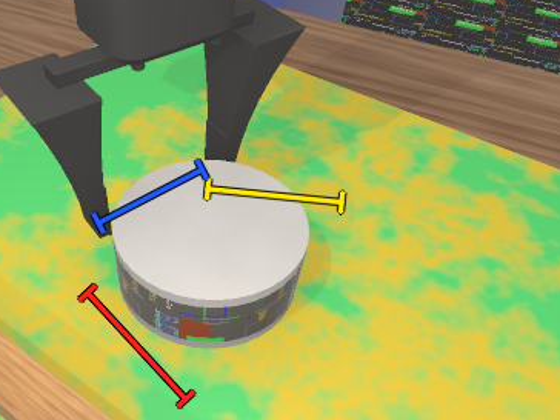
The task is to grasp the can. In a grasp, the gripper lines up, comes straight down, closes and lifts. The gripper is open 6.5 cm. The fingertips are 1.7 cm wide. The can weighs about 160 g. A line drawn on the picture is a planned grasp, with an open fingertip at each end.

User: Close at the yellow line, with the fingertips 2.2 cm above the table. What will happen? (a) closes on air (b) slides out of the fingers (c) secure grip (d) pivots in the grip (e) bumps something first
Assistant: e
